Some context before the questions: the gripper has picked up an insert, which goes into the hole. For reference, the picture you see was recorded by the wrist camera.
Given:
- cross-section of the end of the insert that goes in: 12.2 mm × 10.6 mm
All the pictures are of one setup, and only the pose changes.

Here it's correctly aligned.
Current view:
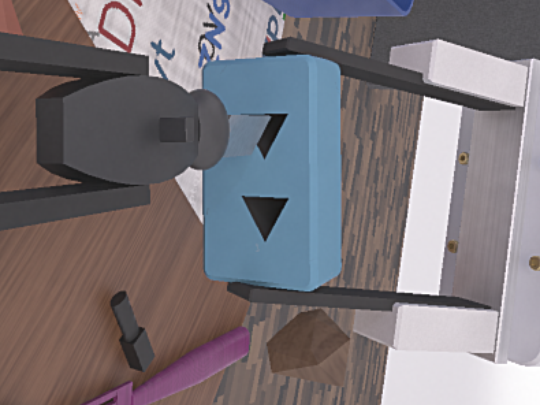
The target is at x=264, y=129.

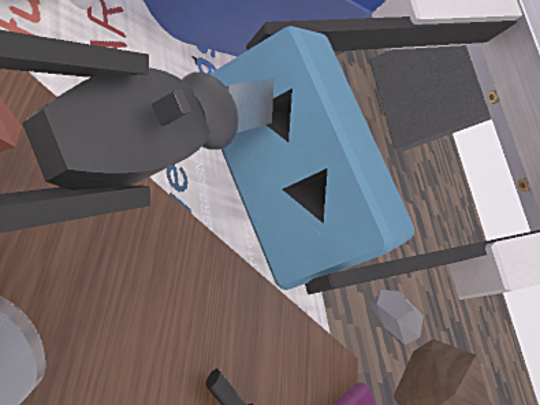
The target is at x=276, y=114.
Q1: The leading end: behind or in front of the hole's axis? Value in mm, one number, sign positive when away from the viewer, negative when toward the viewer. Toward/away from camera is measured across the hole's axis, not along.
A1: 1.9
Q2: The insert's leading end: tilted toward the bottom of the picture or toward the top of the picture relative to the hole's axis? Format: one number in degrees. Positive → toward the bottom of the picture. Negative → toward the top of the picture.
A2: -7
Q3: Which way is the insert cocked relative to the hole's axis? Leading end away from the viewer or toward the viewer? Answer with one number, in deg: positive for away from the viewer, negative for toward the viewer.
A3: -1
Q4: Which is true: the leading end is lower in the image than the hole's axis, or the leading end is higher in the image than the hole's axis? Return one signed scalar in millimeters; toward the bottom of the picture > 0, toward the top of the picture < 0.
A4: -4.1
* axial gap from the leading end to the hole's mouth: 5.0 mm

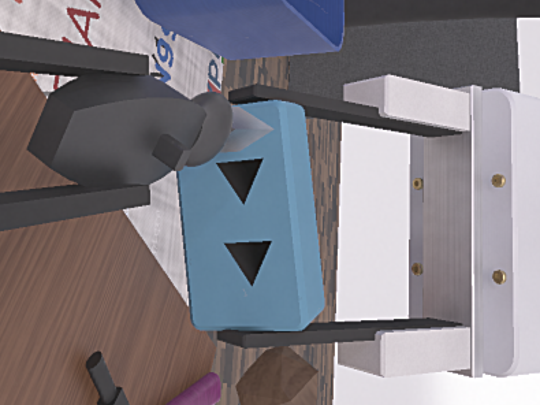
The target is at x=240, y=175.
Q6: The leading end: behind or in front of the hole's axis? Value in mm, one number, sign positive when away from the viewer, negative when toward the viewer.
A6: -7.6
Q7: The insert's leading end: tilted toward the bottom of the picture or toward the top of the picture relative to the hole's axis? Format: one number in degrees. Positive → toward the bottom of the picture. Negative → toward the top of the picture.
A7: 0
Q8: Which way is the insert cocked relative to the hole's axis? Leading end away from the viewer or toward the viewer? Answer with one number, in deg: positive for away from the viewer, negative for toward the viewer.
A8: -7
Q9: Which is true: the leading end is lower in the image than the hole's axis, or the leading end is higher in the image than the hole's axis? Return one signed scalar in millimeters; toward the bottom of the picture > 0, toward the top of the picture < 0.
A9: -12.8
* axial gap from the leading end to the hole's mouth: 9.3 mm
